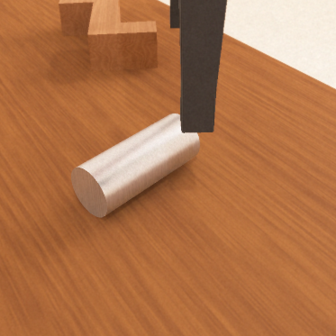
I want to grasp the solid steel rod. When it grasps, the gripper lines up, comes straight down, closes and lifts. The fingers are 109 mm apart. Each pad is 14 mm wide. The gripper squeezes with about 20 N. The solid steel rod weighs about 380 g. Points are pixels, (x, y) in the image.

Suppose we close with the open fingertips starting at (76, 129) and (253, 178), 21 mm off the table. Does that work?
No
